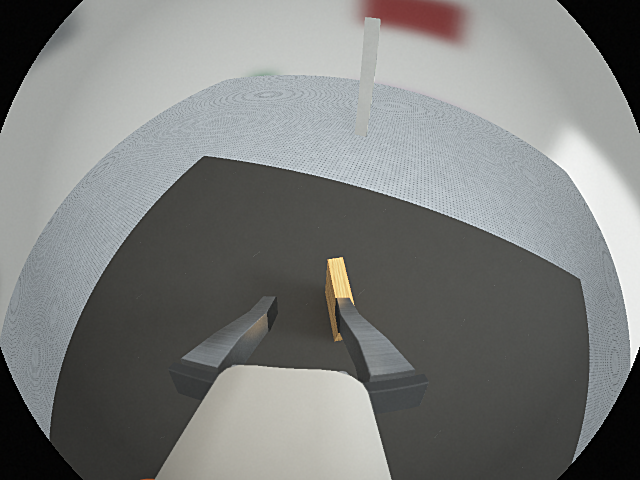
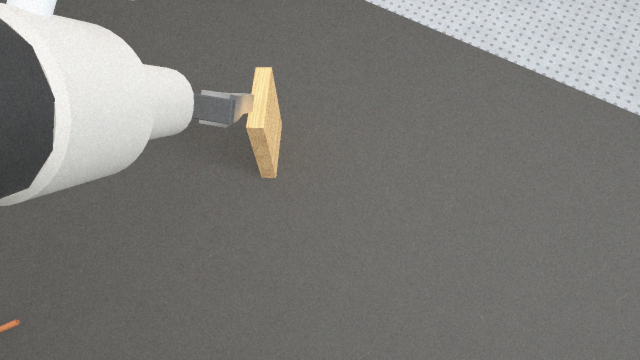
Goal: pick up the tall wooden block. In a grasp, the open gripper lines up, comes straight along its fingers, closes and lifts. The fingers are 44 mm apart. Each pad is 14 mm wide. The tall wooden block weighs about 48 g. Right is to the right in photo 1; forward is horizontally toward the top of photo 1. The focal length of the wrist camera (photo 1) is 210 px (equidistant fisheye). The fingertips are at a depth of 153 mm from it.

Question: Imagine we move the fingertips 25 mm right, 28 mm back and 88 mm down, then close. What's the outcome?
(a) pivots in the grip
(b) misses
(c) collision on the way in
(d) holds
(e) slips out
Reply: b
